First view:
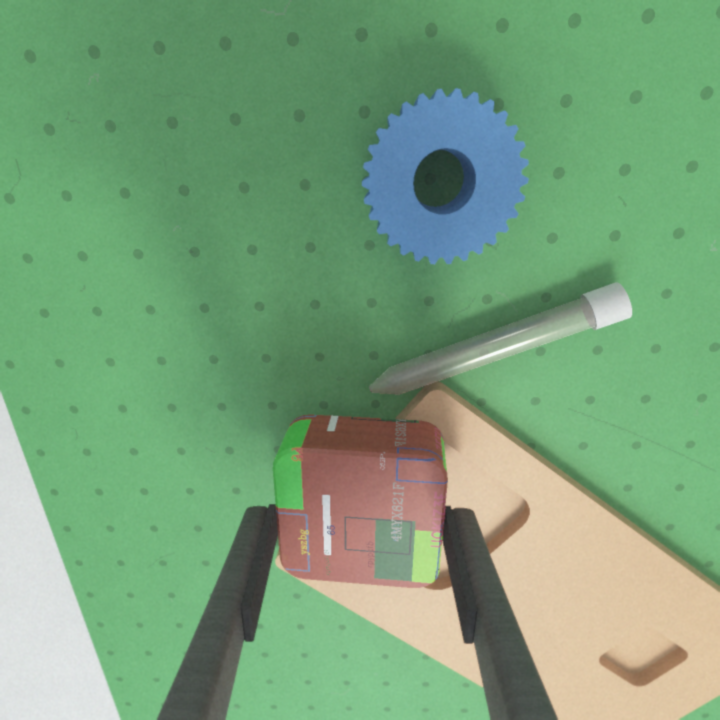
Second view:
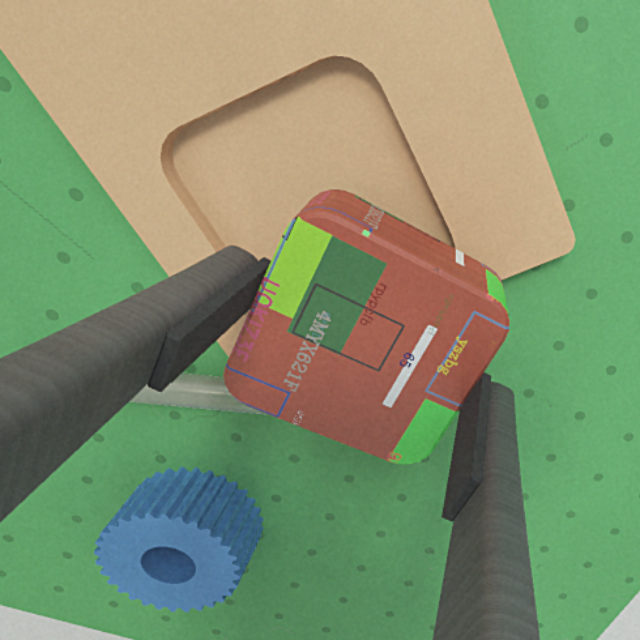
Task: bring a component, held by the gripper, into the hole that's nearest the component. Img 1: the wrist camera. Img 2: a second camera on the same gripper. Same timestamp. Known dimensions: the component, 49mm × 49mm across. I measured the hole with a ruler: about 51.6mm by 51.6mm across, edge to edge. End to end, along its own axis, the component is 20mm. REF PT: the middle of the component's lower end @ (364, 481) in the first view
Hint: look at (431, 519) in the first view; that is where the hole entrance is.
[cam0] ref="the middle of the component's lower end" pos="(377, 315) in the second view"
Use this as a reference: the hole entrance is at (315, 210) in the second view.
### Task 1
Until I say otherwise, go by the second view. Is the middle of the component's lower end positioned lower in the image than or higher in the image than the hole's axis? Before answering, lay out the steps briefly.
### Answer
Leading end at (377, 315), hole at (315, 210)
Gap along the axis ≈ 1.6 mm
Pushed straight in, it lands at (379, 313)
Its miss has a component of 104.9 px down in the image
Scale that way ≈ 4.11 px/mm
Offset = 104.9 / 4.11 = 25.5 mm
=> lower

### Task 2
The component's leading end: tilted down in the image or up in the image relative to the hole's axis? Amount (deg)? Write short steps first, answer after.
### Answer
Leading end at (377, 315)
20 mm back along its center line: (366, 355)
If it were straight, that would be at (361, 354)
The difference has a component of 1.0 px down in the image
At about 4.19 px/mm, that's 1.0 / 4.19 = 0.2 mm
Its rear end leans asin(0.2 / 20) = 1° that way, so its leading end points up in the image
=> up, 1°

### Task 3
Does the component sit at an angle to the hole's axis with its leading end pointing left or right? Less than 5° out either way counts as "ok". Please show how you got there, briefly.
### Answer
Leading end at (377, 315)
20 mm back along its center line: (366, 355)
If it were straight, that would be at (361, 354)
The difference has a component of 4.7 px right
At about 4.74 px/mm, that's 4.7 / 4.74 = 1.0 mm
Its rear end leans asin(1.0 / 20) = 3° that way, so its leading end points left
=> ok

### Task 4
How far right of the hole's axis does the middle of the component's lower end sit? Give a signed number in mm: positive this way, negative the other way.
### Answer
11.3
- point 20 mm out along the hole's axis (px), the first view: (437, 564)
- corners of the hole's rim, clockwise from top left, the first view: (421, 426), (541, 510), (439, 597), (326, 527)
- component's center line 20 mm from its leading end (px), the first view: (358, 524)
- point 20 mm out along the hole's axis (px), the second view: (287, 235)
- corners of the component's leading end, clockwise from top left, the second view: (323, 181), (509, 281), (421, 423), (247, 350)
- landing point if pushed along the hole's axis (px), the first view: (364, 478)

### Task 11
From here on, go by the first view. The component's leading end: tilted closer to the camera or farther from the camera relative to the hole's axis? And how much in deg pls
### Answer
closer, 1°

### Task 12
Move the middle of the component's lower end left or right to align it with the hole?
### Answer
right

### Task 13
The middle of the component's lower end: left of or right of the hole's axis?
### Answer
left
